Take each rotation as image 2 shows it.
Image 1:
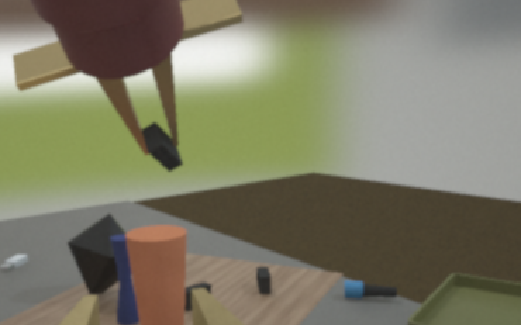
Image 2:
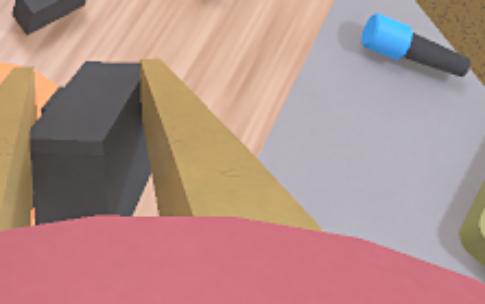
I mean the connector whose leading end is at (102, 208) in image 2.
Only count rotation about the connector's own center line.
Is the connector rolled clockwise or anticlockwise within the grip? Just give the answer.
Clockwise
